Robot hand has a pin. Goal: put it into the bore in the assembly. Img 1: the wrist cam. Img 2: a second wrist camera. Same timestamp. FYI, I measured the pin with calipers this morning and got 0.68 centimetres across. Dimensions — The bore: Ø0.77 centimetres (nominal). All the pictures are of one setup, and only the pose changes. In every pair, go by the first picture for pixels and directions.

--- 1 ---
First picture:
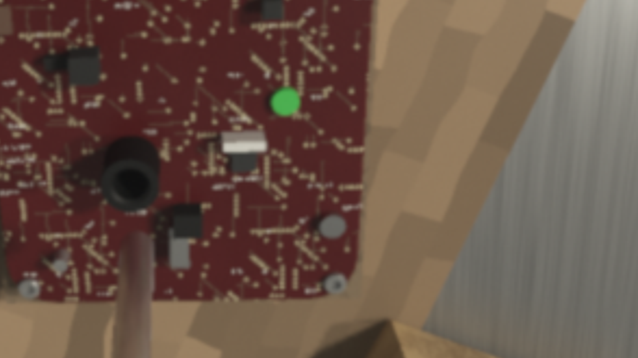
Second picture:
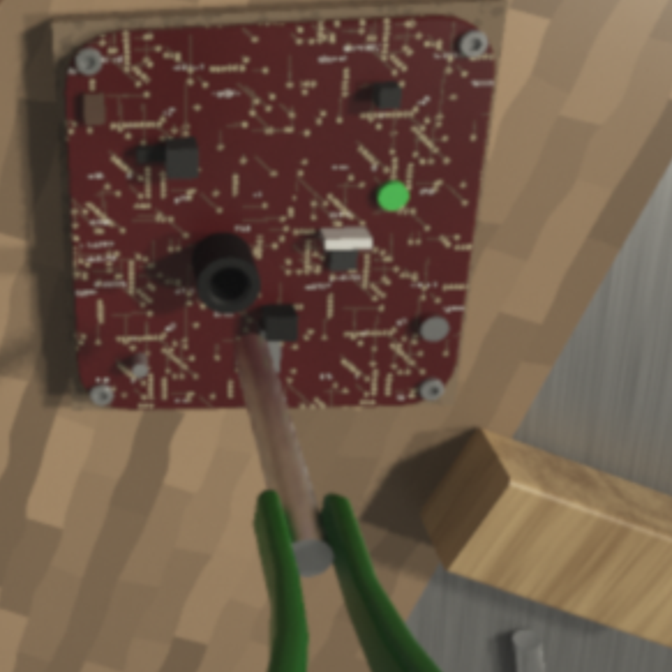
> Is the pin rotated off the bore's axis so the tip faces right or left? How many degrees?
0°

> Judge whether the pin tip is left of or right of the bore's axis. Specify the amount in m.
Right, 0.0023 m

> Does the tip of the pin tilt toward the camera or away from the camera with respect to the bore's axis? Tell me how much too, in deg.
0°

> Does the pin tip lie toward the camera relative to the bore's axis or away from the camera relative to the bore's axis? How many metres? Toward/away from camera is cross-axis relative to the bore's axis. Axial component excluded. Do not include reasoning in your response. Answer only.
Away, 0.0034 m

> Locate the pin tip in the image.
(136, 245)

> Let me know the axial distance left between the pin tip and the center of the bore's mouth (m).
0.0199 m

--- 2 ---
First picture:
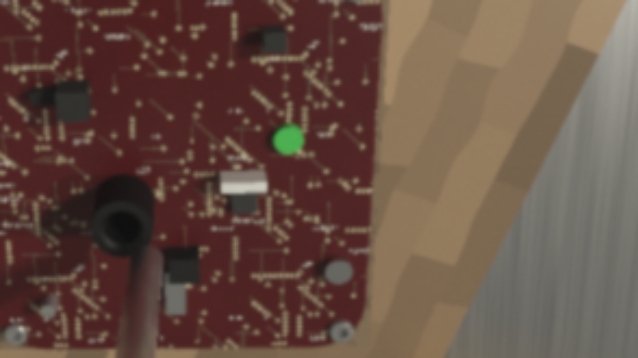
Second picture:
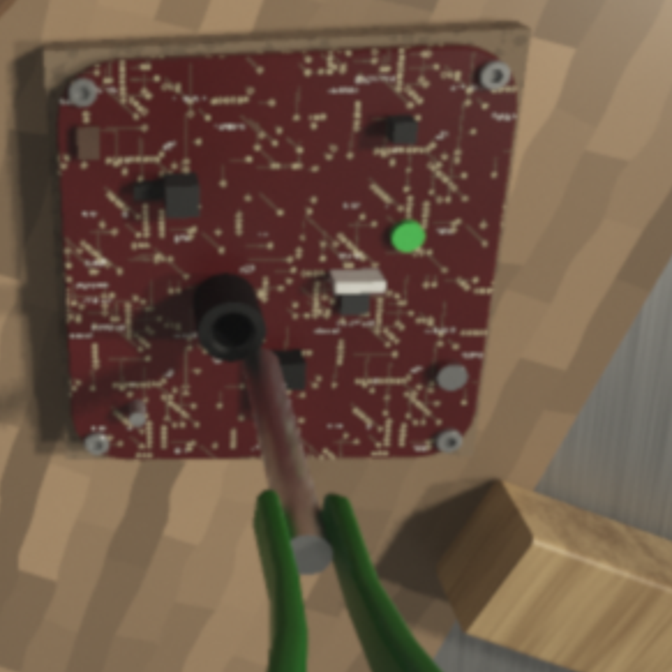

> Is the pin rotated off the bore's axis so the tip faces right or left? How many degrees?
Right, 2°

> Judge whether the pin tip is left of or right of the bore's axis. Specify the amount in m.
Right, 0.0057 m

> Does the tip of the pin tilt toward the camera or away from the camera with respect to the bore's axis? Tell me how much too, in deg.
Away, 3°

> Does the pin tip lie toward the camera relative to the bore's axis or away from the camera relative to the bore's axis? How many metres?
Away, 0.0045 m

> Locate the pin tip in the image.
(146, 260)

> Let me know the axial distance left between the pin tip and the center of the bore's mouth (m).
0.0037 m

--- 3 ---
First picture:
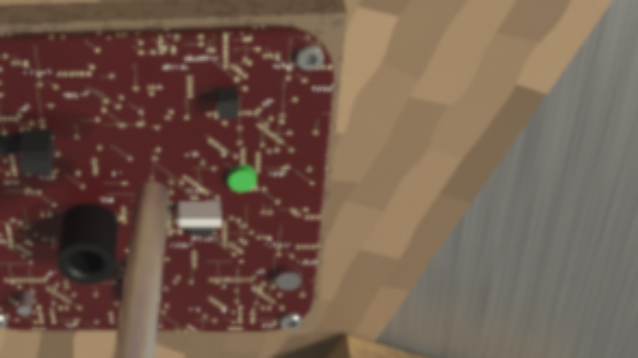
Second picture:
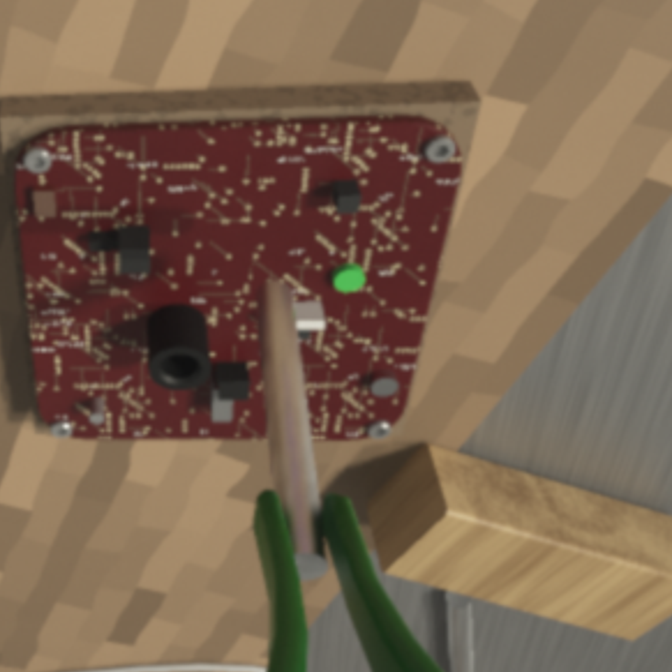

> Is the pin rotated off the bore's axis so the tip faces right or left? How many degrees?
Right, 3°

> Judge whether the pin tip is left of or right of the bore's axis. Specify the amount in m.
Right, 0.0128 m

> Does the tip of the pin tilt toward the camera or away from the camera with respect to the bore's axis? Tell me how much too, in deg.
0°

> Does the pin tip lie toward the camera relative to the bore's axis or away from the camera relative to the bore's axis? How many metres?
Toward, 0.0303 m

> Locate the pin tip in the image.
(152, 194)

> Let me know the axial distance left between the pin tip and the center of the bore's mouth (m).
0.0081 m

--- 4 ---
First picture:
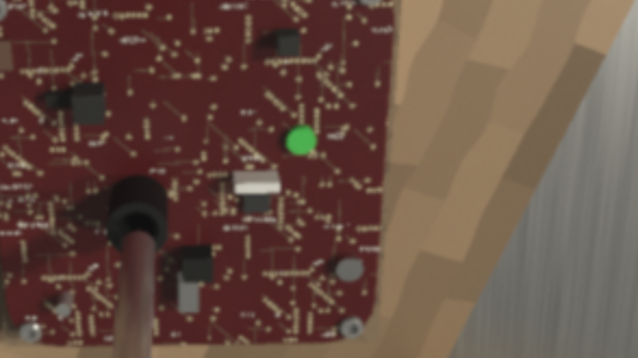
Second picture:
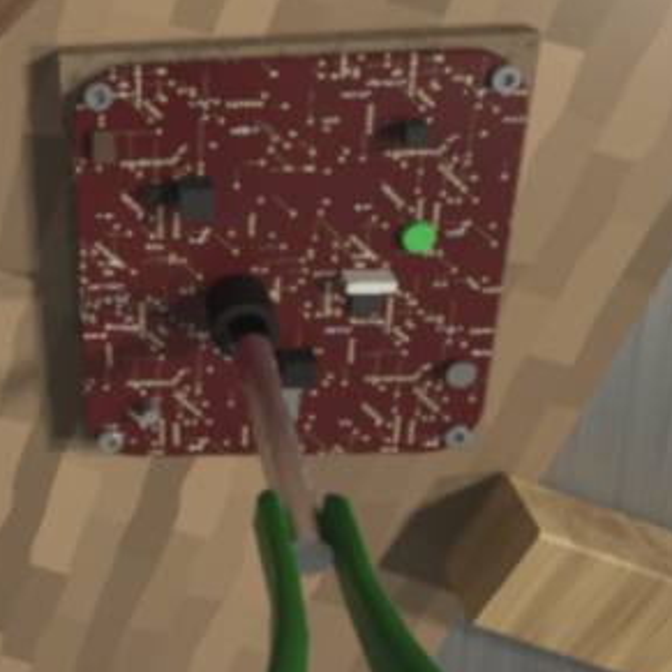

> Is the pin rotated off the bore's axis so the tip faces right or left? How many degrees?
0°

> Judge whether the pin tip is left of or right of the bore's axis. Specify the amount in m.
Right, 0.0004 m

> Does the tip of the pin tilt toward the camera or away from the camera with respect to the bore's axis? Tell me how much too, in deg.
0°

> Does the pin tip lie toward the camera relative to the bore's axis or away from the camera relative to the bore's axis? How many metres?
0.0000 m

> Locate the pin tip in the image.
(138, 245)

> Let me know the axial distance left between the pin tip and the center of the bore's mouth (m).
0.0062 m

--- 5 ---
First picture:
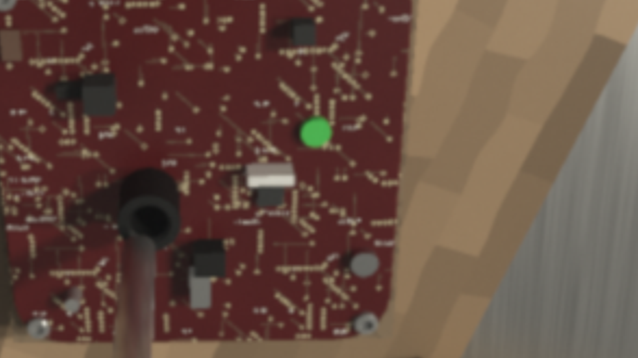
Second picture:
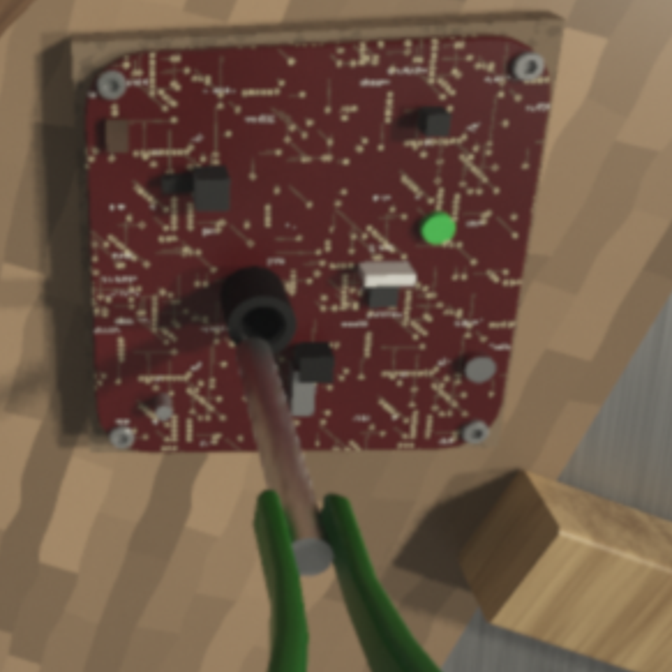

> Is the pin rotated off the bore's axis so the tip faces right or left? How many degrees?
Right, 1°

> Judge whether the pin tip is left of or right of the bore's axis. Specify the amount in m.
Left, 0.0018 m

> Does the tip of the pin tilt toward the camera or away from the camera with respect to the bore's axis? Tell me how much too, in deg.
Away, 1°

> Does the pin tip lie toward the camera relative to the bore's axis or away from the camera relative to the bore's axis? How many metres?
Away, 0.0040 m

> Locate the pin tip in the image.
(139, 249)

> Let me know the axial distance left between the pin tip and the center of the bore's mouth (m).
0.0035 m
